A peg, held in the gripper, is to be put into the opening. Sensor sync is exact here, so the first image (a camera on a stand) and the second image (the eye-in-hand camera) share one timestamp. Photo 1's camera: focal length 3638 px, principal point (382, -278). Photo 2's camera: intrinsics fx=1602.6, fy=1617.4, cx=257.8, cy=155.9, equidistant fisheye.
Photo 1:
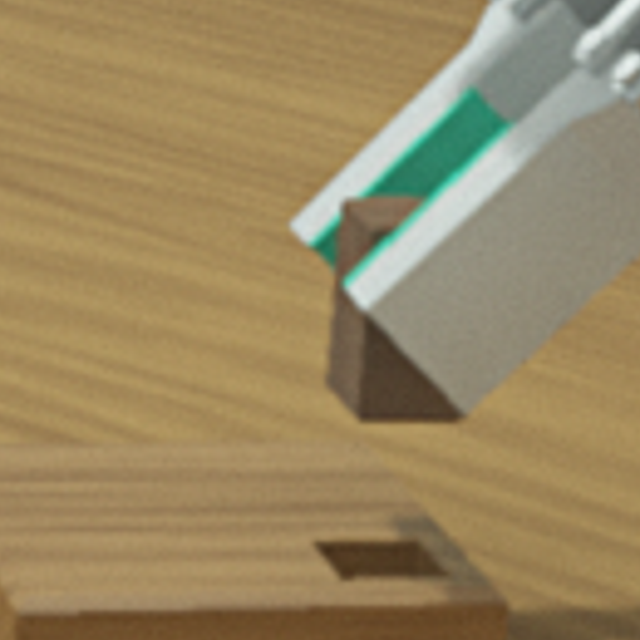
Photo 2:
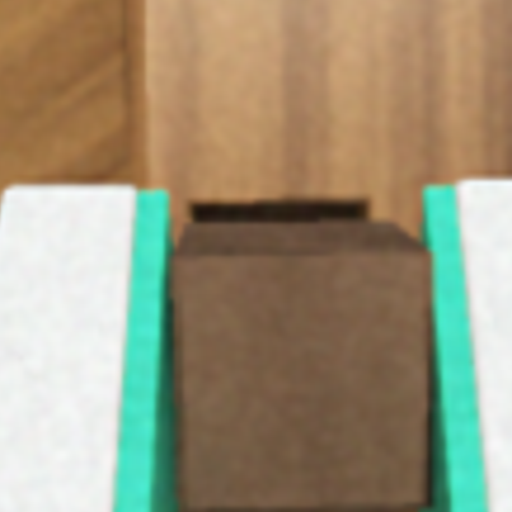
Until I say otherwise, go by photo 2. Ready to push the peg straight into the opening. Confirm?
Yes. It's lined up and straight, so slide it straight in.
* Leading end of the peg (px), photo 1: (394, 406)
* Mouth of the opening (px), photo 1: (381, 557)
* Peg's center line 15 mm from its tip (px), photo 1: (403, 306)
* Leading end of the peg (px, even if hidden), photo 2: (289, 324)
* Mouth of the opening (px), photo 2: (280, 291)
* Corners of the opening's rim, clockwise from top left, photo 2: (191, 204), (367, 200), (369, 377), (194, 380)
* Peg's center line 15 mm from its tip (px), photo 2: (296, 352)
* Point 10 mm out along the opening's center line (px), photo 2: (284, 304)
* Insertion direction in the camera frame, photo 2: [-0.02, -0.03, 1.00]
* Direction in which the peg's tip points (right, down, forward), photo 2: [-0.02, -0.03, 1.00]
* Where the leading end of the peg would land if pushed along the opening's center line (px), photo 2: (281, 291)
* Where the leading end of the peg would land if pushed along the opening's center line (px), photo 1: (381, 557)
